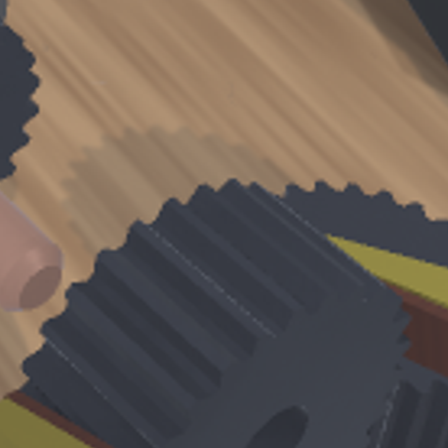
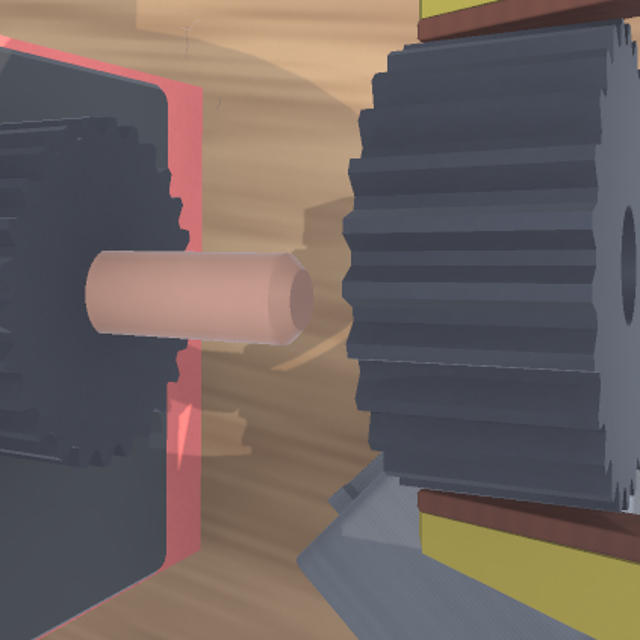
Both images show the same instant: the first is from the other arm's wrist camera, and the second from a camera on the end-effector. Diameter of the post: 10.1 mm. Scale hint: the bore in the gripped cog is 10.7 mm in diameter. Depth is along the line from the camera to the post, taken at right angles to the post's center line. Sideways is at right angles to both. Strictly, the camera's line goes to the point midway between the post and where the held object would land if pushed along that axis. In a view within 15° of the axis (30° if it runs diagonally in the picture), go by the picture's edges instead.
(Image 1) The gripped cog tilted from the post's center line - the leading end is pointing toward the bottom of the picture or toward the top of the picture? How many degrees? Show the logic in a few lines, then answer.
Leading end at [150, 332]
10 mm back along its center line: [215, 392]
If it were straight, that would be at [214, 394]
The difference has a component of 1.7 px toward the top of the picture
At about 9.05 px/mm, that's 1.7 / 9.05 = 0.2 mm
Its tail end leans asin(0.2 / 10) = 1° that way, so its leading end points toward the bottom of the picture
Answer: Down, 1°
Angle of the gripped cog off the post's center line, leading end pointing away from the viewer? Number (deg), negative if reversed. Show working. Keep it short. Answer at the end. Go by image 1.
Leading end at [150, 332]
10 mm back along its center line: [215, 392]
If it were straight, that would be at [214, 394]
The difference has a component of 0.3 px away from the viewer
At about 4.0 px/mm, that's 0.3 / 4.0 = 0.1 mm
Its tail end leans asin(0.1 / 10) = 1° that way, so its leading end points toward the viewer
Answer: -1
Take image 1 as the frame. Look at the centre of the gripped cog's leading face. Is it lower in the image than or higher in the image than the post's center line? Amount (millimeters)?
Higher, 5.3 mm
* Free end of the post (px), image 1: [40, 287]
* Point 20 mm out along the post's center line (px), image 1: [160, 407]
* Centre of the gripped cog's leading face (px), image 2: [419, 265]
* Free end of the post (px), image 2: [302, 299]
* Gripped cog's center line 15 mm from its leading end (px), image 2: [589, 265]
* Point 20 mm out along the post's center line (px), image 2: [497, 307]
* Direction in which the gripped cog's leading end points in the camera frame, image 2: [-0.83, 0.00, 0.56]
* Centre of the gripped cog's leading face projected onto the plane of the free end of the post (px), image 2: [289, 263]
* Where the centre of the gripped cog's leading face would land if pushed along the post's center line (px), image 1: [69, 254]
